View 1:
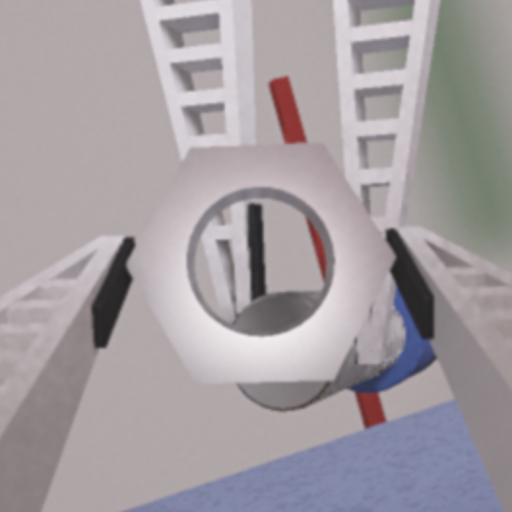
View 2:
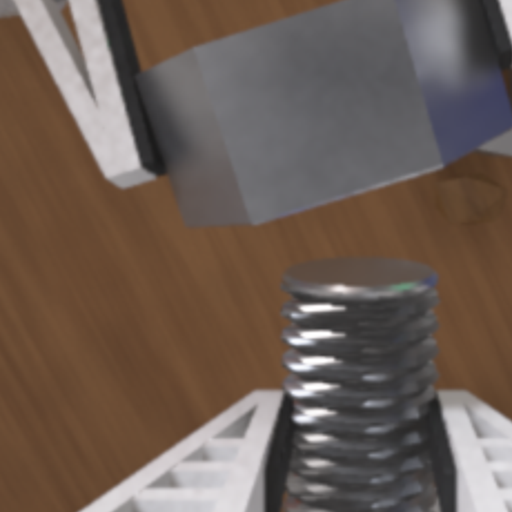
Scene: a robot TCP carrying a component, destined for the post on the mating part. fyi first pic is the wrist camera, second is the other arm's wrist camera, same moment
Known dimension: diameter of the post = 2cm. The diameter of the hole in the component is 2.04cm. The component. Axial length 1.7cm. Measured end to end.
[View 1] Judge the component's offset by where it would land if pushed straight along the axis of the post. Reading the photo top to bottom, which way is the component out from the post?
Toward the top
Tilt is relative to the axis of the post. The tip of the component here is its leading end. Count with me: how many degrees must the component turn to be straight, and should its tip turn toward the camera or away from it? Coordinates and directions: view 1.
17.0 degrees, toward the camera.
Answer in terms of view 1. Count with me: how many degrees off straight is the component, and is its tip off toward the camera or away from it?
17.0 degrees, away from the camera.
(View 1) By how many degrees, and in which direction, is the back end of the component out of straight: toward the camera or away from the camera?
17.0°, toward the camera
